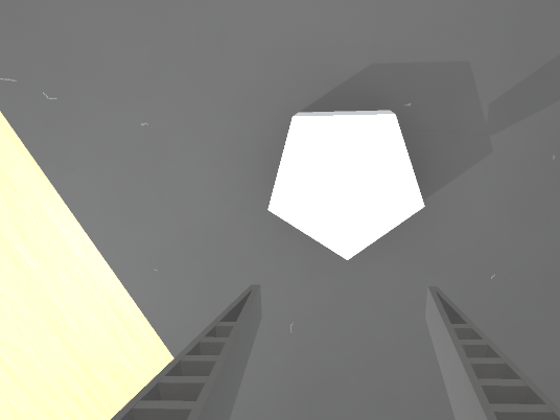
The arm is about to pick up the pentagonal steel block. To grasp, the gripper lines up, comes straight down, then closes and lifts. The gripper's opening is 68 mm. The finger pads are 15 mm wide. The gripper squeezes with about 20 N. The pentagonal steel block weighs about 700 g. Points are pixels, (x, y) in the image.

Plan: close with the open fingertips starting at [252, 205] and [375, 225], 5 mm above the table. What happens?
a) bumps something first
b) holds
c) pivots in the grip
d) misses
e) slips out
a
